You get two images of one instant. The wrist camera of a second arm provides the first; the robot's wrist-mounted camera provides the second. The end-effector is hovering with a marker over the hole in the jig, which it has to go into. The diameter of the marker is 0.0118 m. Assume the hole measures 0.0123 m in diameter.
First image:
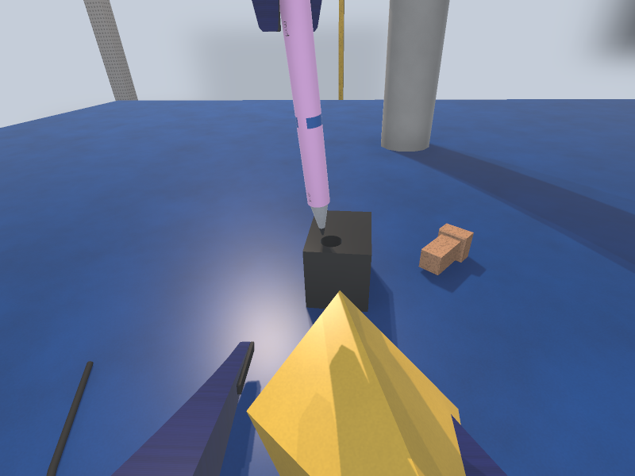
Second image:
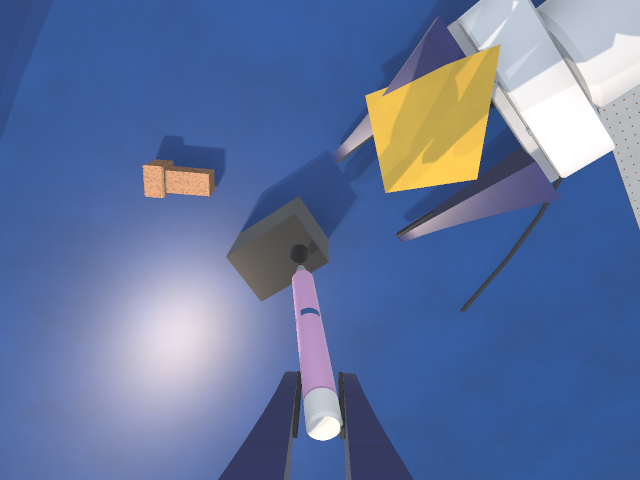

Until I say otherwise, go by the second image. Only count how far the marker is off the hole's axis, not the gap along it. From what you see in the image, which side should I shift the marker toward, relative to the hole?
The left

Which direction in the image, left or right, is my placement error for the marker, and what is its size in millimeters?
Right, 1.4 mm

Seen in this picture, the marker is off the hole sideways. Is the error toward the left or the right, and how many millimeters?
Toward the right, 1.4 mm

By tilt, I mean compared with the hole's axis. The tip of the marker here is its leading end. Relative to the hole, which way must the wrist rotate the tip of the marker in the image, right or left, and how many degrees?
Right, 7 degrees

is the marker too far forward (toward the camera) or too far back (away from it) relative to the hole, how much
too far back, 5.4 mm

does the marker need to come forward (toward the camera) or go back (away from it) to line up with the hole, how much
forward, 5.4 mm
